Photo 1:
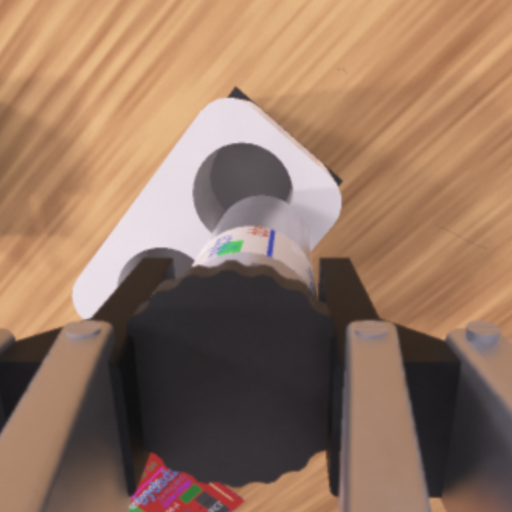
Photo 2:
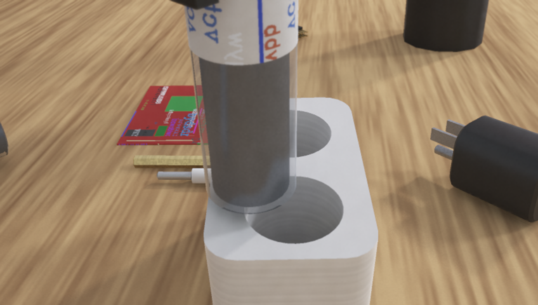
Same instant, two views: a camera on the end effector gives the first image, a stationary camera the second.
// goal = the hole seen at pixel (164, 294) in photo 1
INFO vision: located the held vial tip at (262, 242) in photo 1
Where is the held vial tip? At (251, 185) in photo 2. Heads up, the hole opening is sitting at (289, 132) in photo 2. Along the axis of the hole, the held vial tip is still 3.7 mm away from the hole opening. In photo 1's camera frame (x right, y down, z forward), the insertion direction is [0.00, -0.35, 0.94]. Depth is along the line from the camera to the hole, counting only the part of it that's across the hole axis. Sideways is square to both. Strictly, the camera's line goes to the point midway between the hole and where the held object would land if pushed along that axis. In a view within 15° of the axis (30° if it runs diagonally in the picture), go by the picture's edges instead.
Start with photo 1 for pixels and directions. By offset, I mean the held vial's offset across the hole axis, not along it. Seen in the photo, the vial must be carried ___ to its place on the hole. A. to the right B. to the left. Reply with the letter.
B
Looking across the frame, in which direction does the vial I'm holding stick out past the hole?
To the right.
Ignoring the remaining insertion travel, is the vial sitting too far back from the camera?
No.
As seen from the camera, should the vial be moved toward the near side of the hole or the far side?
far
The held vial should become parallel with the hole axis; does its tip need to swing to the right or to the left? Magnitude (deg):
0°
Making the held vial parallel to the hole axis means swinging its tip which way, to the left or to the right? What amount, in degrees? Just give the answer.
0°
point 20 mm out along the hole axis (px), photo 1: (151, 314)
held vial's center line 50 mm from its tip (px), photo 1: (252, 288)
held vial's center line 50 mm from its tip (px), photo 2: (243, 38)
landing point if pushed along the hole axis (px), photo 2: (251, 194)
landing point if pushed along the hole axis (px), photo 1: (262, 239)
